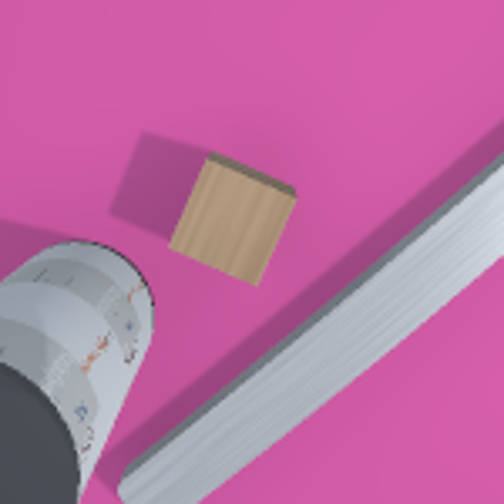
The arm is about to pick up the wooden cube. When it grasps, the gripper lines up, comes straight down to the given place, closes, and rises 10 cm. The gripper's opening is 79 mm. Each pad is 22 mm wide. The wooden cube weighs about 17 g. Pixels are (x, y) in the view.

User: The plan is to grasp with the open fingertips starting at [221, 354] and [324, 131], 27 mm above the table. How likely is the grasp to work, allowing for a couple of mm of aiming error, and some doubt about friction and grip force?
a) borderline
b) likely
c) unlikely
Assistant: a
